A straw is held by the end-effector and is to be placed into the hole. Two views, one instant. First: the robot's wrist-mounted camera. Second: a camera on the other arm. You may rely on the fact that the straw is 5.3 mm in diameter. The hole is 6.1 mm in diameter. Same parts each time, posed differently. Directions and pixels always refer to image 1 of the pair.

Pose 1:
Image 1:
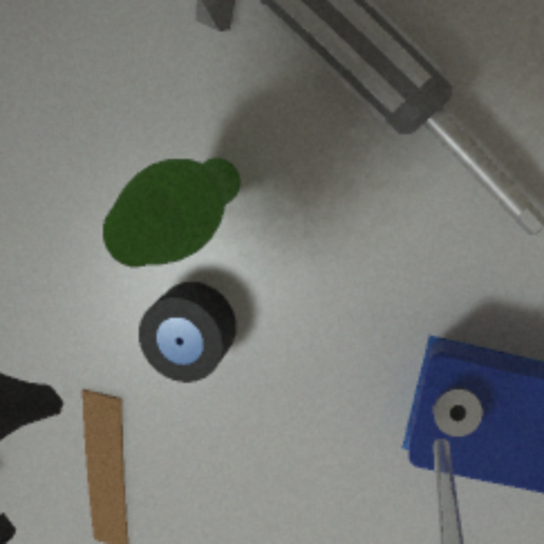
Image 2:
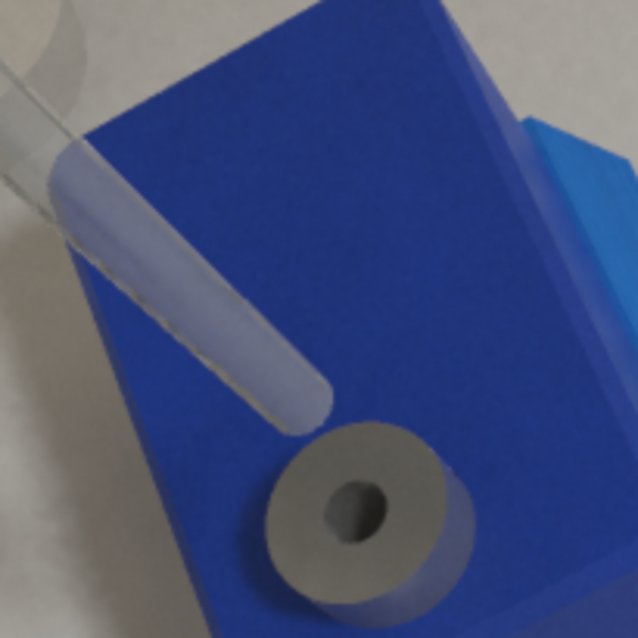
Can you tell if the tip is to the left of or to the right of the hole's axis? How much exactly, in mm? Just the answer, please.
left, 6.9 mm
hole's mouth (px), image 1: (458, 413)

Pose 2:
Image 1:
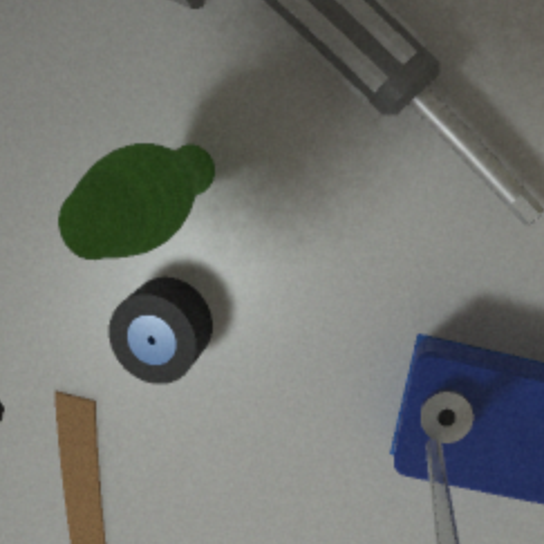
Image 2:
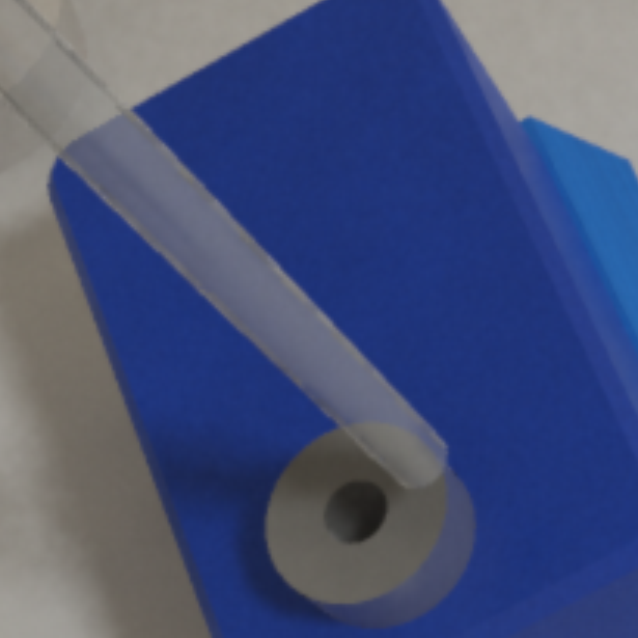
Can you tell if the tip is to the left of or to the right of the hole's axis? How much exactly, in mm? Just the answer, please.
left, 5.3 mm
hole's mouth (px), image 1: (446, 417)

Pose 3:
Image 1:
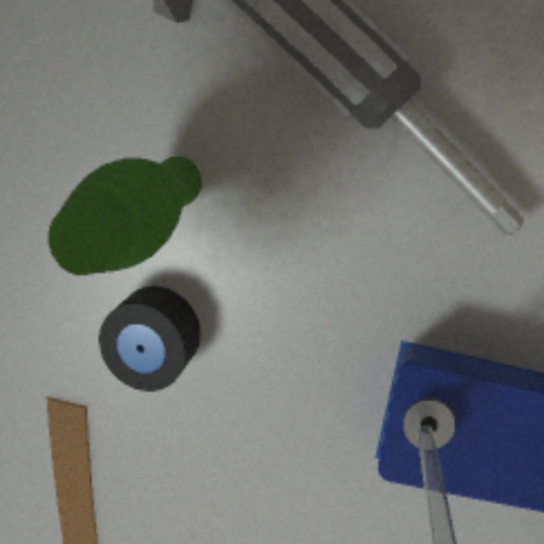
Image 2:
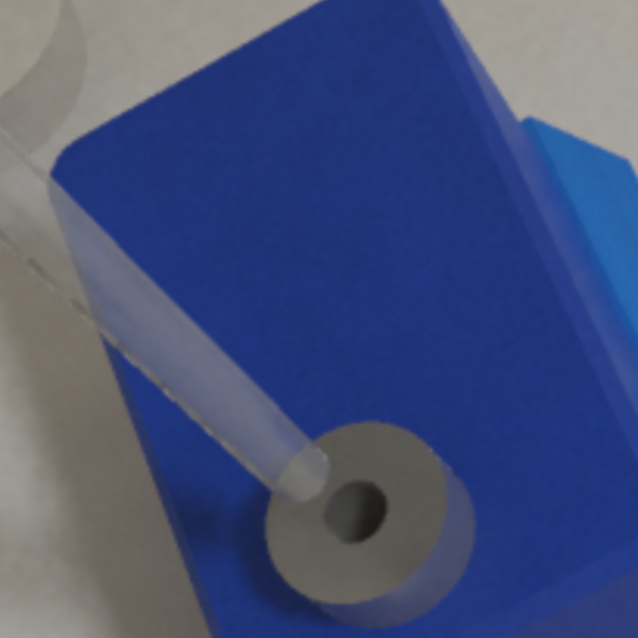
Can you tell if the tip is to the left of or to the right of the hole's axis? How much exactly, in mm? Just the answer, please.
left, 1.4 mm
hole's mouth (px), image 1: (429, 425)
